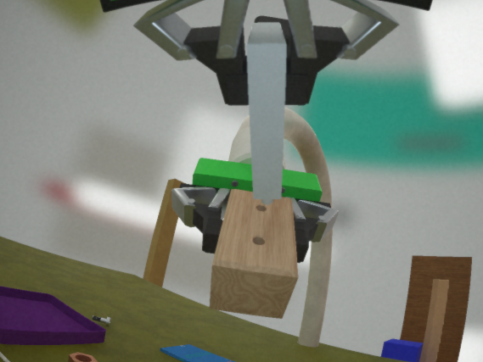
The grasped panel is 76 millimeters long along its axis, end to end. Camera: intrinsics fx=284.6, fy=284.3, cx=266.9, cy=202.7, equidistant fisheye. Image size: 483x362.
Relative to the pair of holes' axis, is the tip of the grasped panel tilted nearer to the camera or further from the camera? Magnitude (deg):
13° further

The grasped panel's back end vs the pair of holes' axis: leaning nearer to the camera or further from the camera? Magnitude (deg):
13° nearer

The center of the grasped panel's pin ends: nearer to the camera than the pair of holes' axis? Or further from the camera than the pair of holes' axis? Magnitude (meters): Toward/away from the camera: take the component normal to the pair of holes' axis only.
0.0028 m further

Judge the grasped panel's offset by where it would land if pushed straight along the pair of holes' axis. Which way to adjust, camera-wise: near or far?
Near.

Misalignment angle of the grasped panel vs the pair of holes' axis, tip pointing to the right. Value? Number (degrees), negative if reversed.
9

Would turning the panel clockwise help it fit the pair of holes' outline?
Yes.
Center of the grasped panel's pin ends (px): (267, 180)
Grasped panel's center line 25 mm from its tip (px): (267, 140)
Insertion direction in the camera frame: [-0.18, 0.82, 0.54]
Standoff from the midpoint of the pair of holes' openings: 0.0253 m
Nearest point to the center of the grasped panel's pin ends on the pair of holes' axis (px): (268, 183)
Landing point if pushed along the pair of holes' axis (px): (259, 219)
